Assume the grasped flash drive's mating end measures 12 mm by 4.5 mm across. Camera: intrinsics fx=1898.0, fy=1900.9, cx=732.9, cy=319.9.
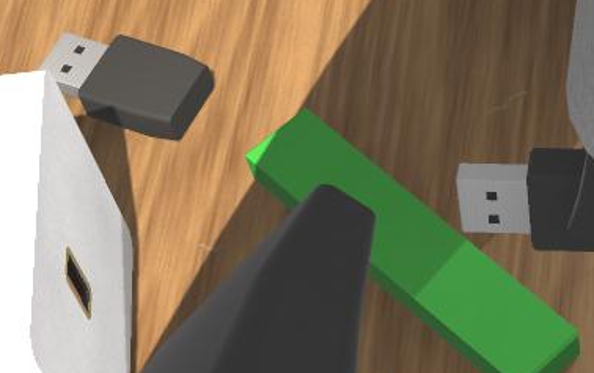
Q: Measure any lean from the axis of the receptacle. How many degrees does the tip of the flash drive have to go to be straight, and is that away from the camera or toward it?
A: 5°, toward the camera

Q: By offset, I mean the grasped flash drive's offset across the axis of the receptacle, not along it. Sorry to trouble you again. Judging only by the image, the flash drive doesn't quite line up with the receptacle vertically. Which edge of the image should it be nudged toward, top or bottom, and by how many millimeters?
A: Bottom, 7 mm

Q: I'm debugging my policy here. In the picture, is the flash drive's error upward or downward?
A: Upward

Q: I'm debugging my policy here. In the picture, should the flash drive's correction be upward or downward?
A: Downward

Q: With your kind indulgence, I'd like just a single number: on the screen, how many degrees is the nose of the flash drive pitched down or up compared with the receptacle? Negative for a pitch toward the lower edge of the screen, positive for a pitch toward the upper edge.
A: +8°

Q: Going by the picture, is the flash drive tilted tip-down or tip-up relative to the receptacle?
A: tip-up

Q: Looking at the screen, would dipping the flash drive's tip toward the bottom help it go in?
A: Yes

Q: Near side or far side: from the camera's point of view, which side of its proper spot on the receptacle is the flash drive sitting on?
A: Near side
